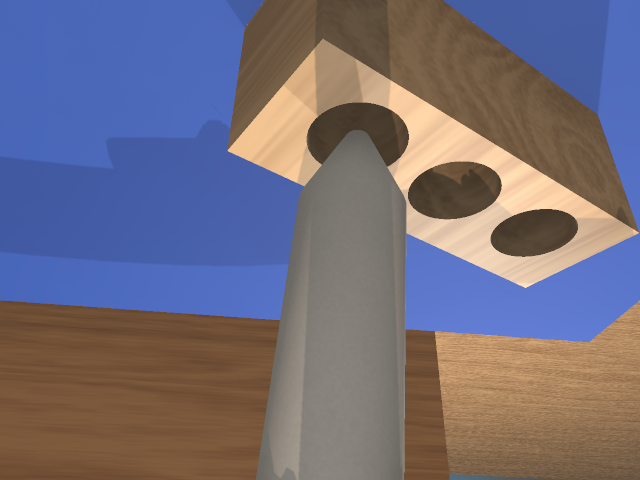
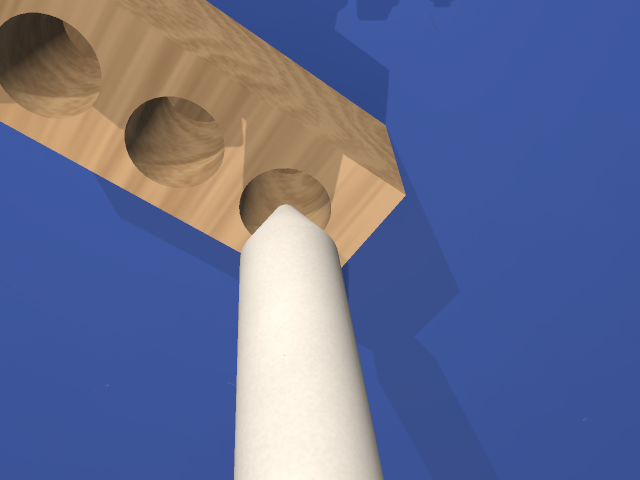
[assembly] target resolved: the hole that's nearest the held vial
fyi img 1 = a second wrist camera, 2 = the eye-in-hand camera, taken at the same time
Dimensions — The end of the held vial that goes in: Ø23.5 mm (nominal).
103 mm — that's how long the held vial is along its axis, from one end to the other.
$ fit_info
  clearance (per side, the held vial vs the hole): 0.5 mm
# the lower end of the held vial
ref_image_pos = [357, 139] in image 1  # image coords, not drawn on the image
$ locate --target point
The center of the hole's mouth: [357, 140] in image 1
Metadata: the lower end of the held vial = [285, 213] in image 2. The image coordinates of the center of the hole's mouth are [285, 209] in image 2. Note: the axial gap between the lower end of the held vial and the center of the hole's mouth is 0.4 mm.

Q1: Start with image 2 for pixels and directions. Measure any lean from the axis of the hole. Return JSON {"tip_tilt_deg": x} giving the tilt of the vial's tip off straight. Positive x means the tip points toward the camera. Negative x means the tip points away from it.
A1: {"tip_tilt_deg": 2}
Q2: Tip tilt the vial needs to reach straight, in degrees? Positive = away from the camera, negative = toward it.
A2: +2°
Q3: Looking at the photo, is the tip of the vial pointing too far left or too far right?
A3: It's pointing too far left.
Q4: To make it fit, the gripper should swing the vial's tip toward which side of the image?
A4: Right
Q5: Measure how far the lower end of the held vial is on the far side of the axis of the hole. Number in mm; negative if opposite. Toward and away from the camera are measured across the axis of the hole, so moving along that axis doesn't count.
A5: 1.0
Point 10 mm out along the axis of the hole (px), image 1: [358, 172]
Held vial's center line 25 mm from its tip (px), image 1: [350, 220]
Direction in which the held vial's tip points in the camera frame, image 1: [0.09, -0.80, 0.59]
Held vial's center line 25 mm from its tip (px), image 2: [290, 271]
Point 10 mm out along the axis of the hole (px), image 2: [284, 229]
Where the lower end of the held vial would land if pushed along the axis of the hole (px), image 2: [285, 213]
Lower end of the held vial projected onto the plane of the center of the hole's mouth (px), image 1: [357, 137]
